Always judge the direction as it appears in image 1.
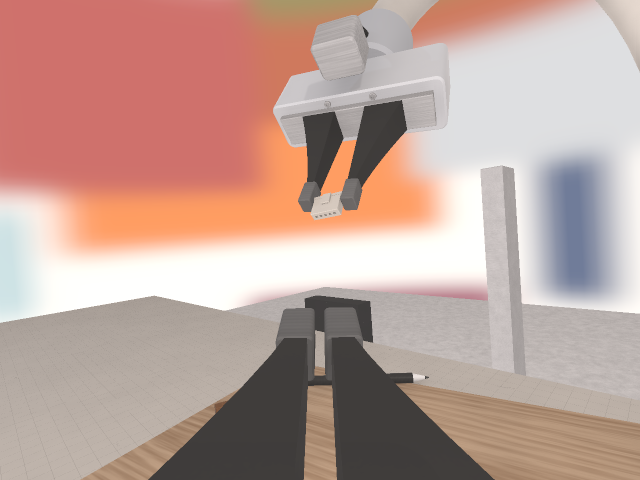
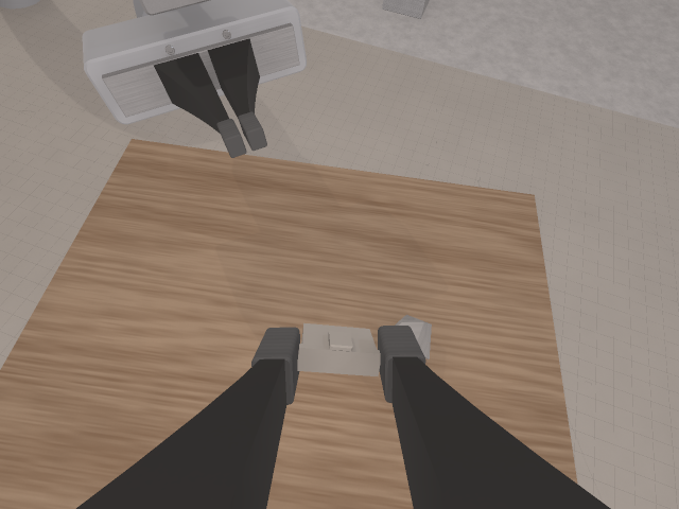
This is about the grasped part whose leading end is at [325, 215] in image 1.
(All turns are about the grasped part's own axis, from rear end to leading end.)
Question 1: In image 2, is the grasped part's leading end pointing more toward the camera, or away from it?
away
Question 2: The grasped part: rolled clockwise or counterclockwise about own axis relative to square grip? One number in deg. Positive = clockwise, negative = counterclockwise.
-8
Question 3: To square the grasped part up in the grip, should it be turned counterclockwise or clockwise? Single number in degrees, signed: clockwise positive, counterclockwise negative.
+8
